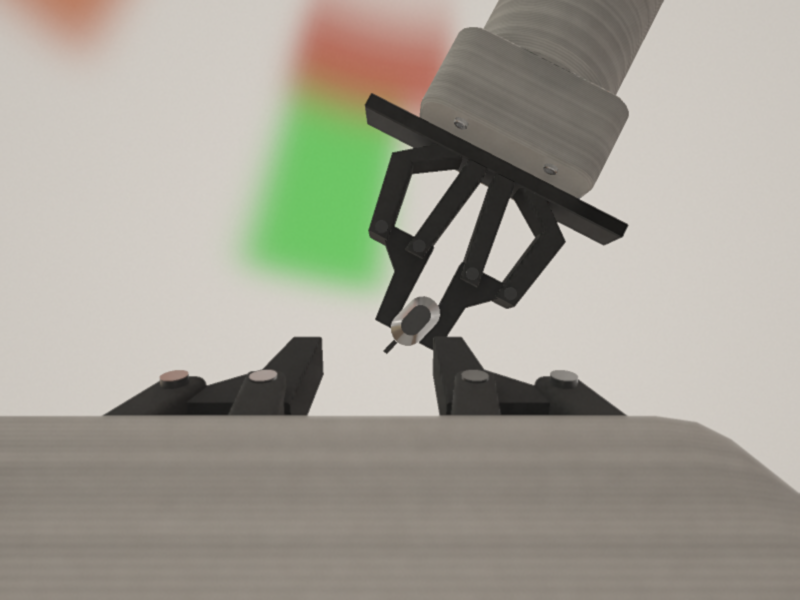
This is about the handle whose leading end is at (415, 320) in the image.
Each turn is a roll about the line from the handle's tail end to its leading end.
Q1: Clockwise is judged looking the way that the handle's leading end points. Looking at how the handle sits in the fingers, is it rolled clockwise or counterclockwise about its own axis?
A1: Counterclockwise

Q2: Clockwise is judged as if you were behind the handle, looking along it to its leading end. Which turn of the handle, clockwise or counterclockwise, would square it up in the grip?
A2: Clockwise
